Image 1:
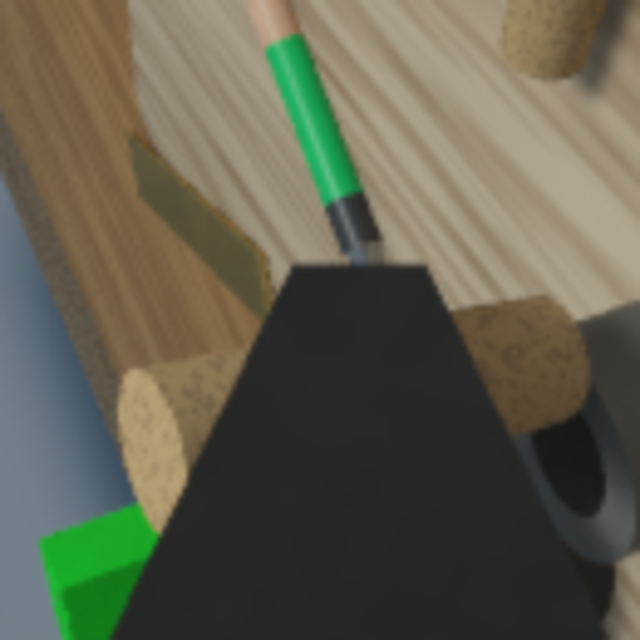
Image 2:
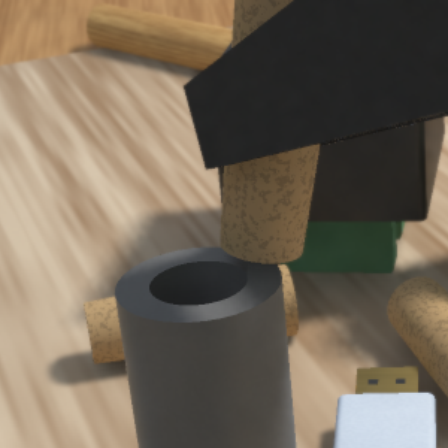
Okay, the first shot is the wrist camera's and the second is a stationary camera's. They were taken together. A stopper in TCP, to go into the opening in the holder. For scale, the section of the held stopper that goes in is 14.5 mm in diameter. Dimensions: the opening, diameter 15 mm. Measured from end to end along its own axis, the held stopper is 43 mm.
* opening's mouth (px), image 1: (565, 451)
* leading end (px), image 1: (547, 358)
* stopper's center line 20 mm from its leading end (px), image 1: (379, 399)
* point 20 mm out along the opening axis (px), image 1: (398, 516)
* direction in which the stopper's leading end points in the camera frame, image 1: [0.86, -0.20, 0.47]
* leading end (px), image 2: (261, 246)
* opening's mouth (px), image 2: (198, 282)
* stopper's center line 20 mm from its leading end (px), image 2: (274, 123)
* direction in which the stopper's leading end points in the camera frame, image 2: [-0.12, 0.88, 0.45]
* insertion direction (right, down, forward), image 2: [0.06, 0.87, 0.50]
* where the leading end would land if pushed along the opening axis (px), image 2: (262, 256)
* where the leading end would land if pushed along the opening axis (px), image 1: (562, 353)
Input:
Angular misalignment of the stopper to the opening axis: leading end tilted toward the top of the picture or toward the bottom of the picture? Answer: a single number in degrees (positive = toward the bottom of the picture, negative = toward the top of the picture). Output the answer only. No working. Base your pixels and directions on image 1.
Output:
4.6
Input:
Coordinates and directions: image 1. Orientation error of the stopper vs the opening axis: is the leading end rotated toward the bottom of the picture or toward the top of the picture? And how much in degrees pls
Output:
4.6 degrees down
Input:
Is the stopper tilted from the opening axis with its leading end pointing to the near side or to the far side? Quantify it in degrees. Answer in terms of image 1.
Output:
9.7 degrees to the far side
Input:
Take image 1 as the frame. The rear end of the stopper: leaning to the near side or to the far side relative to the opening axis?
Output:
near side
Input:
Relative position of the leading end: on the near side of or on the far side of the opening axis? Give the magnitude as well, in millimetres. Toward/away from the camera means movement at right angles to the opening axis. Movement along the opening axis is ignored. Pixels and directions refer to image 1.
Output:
7.6 mm to the near side
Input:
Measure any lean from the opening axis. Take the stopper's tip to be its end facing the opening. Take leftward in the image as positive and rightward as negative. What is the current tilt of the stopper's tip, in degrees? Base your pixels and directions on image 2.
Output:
10.6°
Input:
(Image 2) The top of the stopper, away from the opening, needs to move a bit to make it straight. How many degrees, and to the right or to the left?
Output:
10.6° to the left
